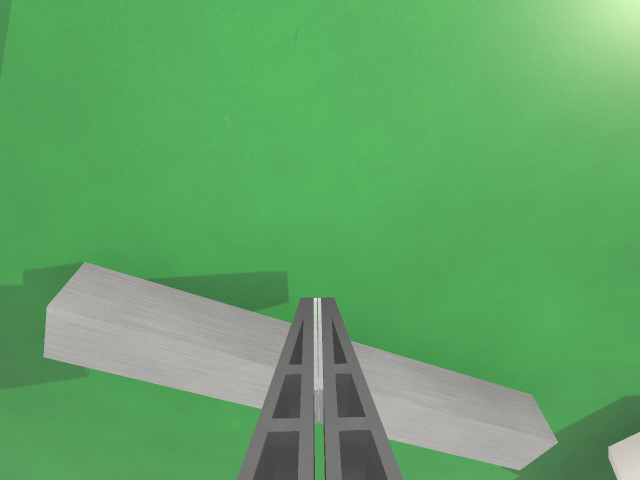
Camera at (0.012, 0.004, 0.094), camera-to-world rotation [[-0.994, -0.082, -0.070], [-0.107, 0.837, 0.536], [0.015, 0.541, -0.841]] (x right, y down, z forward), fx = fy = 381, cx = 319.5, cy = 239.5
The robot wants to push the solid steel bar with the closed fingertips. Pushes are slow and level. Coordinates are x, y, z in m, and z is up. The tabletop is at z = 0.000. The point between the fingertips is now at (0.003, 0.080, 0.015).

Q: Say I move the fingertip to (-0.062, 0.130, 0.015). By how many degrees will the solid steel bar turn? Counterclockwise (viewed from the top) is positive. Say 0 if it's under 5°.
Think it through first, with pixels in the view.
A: The push goes from (317, 314) to (479, 427).
In the view, it goes mostly right.
The center of mass is at (329, 379). Projected to the push's height, it's at (329, 391).
The push's line passes above the center of mass.
Pushing right, above the center of mass, turns it clockwise.
Answer: -9

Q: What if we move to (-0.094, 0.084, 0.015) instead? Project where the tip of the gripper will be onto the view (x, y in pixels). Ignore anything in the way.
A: (628, 346)
